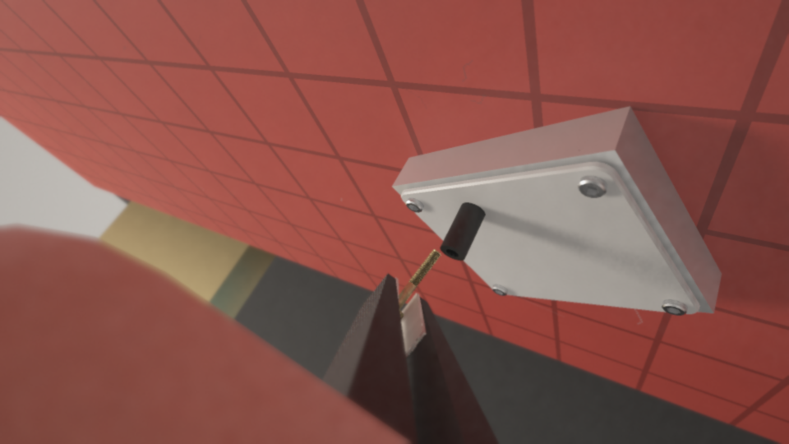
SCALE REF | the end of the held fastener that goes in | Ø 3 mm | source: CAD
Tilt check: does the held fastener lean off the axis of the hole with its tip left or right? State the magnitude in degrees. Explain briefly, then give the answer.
Tip at [437, 252]
10 mm back along its center line: [417, 277]
If it were straight, that would be at [423, 280]
The difference has a component of 5.9 px left
At about 3.38 px/mm, that's 5.9 / 3.38 = 1.7 mm
Its back end leans asin(1.7 / 10) = 10° that way, so its tip points right
Answer: right, 10 degrees
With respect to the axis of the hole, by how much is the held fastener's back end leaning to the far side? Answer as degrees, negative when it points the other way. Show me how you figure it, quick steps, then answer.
If it were straight, the held fastener would be seen about 68° from end-on
It's seen about 71° from end-on
Its back end leans 71 - 68 = 3° to the far side, so its tip points to the near side
Answer: 3
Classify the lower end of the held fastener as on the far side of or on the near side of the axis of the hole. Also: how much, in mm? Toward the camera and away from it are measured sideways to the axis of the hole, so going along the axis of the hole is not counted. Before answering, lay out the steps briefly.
Tip at [437, 252], hole at [452, 253]
Gap along the axis ≈ 0.4 mm
Pushed straight in, it lands at [437, 251]
Its miss has a component of 5.2 px to the far side
Scale that way ≈ 1.29 px/mm
Offset = 5.2 / 1.29 = 4.0 mm
Answer: far side, 4.0 mm
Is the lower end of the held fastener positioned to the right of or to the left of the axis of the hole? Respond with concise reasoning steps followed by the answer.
Tip at [437, 252], hole at [452, 253]
Gap along the axis ≈ 0.4 mm
Pushed straight in, it lands at [437, 251]
Its miss has a component of 13.9 px left
Scale that way ≈ 3.34 px/mm
Offset = 13.9 / 3.34 = 4.2 mm
Answer: left
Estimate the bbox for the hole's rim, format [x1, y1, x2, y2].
[446, 249, 458, 257]
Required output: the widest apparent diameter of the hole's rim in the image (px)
14 px
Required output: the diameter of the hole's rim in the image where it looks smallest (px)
5 px
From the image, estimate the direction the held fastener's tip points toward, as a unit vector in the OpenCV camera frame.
[0.60, -0.73, 0.33]
